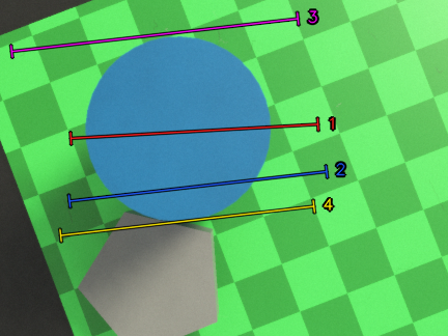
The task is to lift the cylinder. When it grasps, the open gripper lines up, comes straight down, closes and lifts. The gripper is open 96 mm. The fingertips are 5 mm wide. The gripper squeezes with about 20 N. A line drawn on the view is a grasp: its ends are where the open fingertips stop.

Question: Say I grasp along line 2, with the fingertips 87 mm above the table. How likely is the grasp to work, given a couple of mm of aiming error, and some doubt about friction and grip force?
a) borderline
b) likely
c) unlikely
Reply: c
